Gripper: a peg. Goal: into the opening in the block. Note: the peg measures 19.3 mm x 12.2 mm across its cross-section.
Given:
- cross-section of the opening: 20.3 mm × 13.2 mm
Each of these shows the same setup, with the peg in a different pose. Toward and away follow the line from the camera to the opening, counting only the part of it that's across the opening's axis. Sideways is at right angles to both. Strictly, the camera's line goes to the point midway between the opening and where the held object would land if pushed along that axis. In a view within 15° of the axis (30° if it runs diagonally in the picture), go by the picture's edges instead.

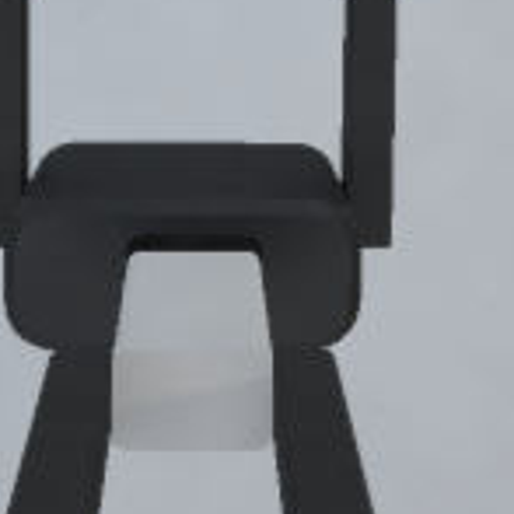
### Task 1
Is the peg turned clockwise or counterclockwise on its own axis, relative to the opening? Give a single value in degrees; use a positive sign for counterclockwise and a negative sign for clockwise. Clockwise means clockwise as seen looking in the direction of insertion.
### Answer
0

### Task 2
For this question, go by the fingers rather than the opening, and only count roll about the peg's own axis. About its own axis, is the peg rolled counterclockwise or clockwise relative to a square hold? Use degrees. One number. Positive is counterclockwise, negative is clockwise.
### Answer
0

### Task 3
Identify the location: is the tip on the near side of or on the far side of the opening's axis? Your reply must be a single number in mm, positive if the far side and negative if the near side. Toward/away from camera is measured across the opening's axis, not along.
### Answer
0.0

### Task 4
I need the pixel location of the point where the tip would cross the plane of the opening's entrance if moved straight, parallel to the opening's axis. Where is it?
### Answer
(193, 278)

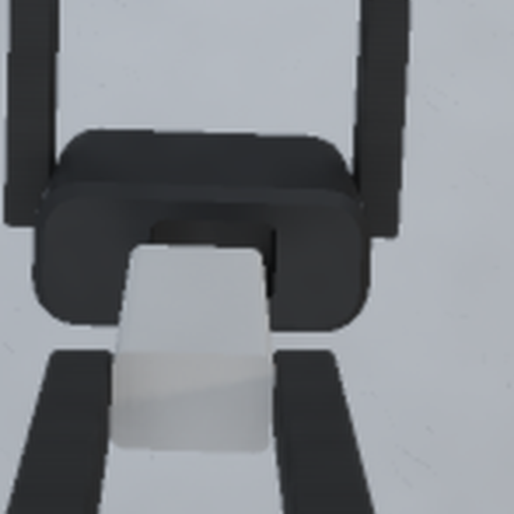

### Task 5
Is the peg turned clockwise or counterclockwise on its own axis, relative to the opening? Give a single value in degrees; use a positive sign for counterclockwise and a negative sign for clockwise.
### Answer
0

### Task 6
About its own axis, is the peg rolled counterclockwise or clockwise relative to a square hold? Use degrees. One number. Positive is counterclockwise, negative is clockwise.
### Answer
-2

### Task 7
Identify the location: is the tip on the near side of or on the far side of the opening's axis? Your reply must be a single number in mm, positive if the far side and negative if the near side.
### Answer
-2.3

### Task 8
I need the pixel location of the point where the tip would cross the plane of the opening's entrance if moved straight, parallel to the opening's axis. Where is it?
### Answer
(196, 247)

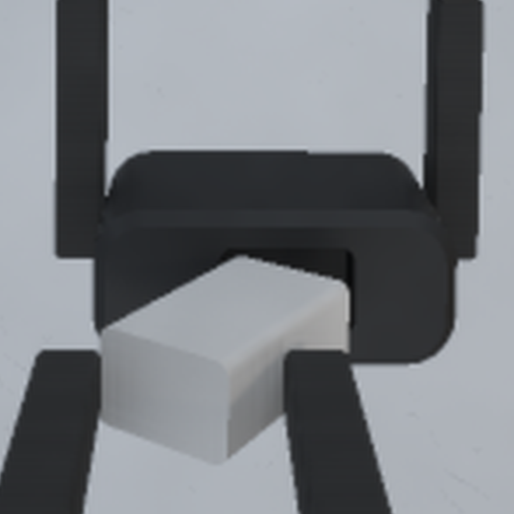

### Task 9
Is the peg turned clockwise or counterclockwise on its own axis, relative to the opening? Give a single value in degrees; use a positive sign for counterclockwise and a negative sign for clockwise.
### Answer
0

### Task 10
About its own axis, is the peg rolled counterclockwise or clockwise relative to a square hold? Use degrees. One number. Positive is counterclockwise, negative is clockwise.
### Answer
-1

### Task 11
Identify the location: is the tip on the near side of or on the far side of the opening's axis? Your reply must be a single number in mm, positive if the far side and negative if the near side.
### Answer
0.3

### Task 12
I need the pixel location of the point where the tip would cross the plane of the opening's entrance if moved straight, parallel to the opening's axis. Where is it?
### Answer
(285, 293)

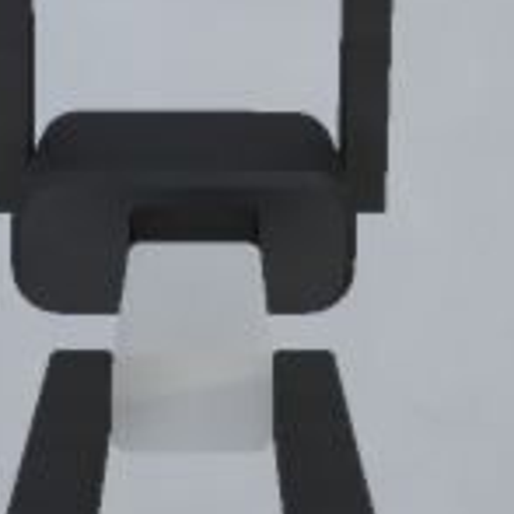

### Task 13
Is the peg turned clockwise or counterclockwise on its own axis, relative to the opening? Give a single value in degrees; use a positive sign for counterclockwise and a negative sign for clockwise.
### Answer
0

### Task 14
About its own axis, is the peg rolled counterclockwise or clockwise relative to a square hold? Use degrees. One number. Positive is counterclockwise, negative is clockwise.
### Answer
0

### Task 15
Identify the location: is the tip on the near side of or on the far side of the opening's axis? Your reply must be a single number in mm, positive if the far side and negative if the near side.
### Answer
0.3

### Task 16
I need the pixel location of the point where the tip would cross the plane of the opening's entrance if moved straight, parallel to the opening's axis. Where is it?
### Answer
(194, 248)

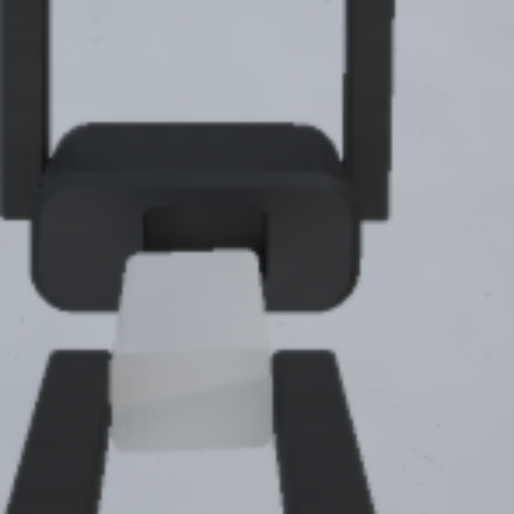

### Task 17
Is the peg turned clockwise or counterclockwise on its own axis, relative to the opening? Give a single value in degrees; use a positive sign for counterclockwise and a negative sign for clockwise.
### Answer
3

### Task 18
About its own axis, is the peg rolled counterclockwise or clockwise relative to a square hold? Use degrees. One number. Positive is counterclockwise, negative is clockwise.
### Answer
3

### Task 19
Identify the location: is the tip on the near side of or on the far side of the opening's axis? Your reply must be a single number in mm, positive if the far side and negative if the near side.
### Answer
-0.1

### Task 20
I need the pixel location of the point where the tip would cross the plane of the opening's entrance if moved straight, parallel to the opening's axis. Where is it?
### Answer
(193, 245)

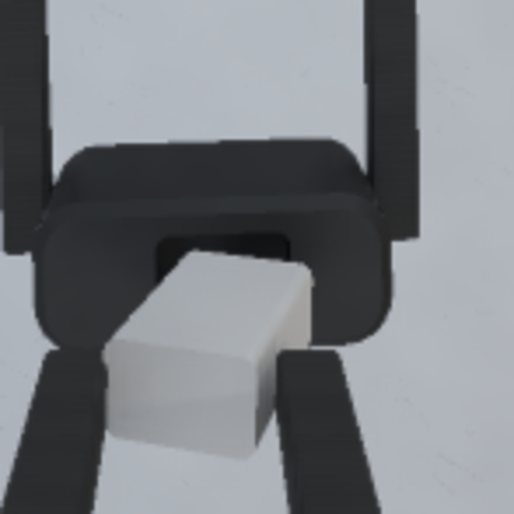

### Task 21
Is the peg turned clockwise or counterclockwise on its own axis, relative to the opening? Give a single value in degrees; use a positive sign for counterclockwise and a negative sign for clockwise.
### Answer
-2

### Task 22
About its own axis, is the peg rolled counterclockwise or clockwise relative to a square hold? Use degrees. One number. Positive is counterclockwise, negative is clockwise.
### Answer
0

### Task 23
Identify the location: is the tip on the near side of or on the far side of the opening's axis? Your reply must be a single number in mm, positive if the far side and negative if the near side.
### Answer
1.2

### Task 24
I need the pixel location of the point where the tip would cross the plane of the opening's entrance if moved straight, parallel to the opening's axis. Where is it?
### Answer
(245, 283)

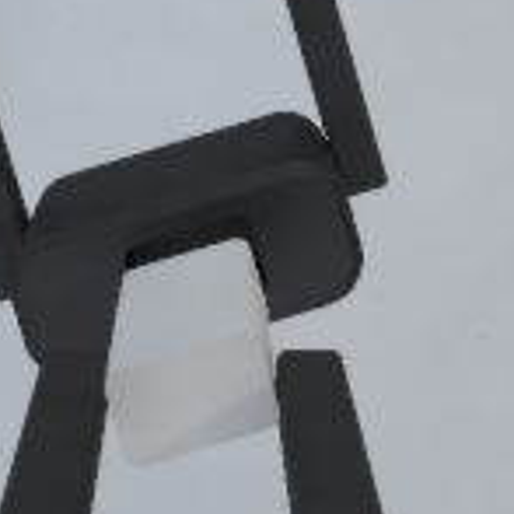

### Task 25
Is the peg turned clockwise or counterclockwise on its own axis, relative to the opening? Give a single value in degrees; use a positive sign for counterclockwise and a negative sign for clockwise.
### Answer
0

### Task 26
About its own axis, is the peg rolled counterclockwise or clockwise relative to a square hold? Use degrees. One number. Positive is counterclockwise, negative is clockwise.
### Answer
17

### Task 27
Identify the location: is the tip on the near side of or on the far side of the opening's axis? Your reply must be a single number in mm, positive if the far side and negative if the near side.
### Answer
0.1

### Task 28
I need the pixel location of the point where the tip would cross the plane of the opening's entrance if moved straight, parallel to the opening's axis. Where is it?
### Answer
(194, 271)

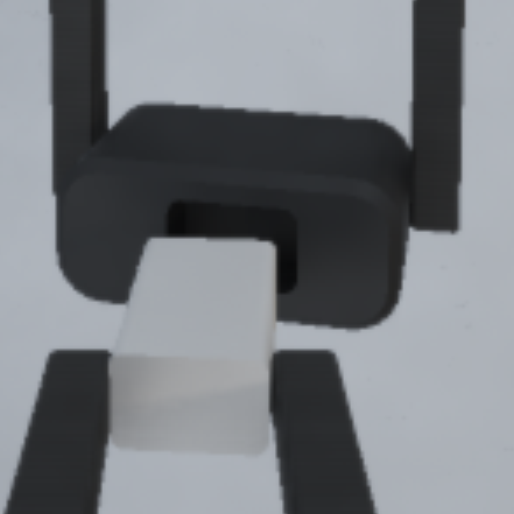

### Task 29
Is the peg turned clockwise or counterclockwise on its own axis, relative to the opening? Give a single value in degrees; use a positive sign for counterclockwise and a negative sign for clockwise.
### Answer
0

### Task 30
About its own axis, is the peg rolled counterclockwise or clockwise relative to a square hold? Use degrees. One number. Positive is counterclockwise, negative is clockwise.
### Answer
1

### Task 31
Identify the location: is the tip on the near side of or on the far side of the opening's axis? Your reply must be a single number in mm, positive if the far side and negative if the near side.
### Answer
2.2

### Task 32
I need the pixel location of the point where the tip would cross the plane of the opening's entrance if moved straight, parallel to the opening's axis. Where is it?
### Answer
(221, 256)
